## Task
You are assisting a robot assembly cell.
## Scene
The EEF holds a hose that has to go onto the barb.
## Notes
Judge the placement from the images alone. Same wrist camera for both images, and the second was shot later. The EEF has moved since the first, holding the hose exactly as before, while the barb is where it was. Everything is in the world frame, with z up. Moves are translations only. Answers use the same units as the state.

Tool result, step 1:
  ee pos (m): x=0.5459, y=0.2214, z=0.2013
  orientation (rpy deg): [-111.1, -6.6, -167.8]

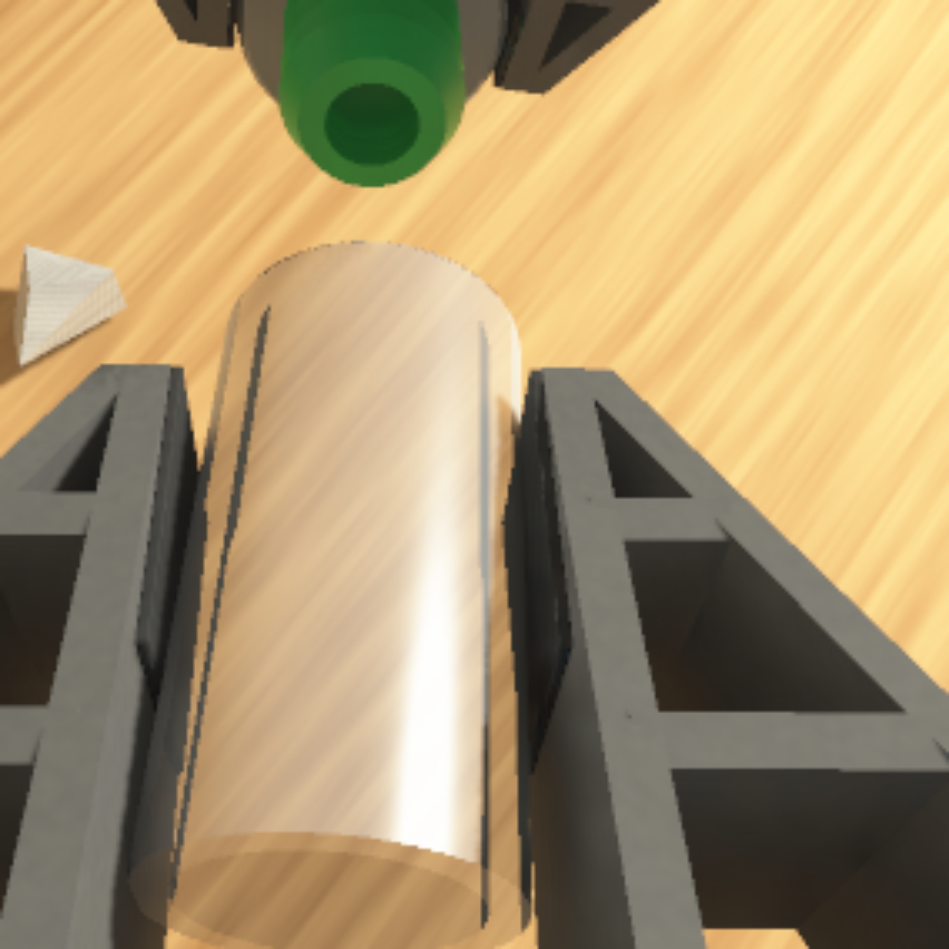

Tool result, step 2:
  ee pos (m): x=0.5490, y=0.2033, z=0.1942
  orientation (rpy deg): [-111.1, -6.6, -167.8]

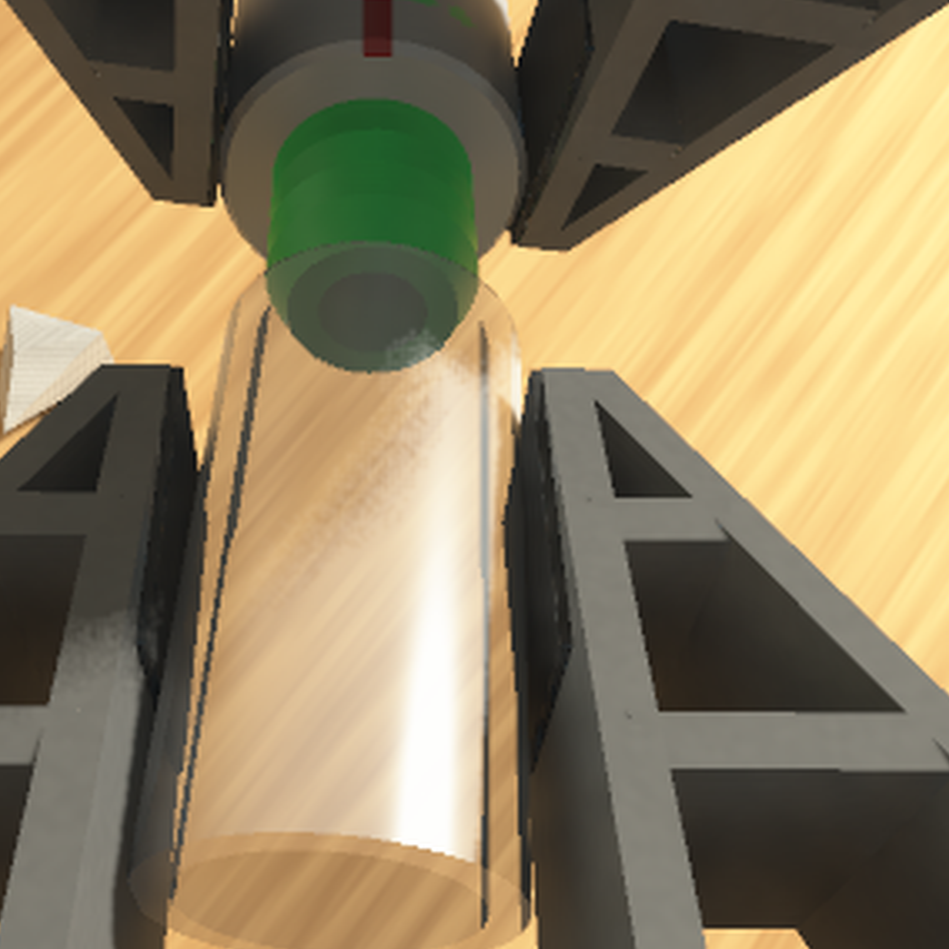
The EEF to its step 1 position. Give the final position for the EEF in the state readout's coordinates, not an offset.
x=0.5459, y=0.2214, z=0.2013

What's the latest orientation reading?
[-111.1, -6.6, -167.8]
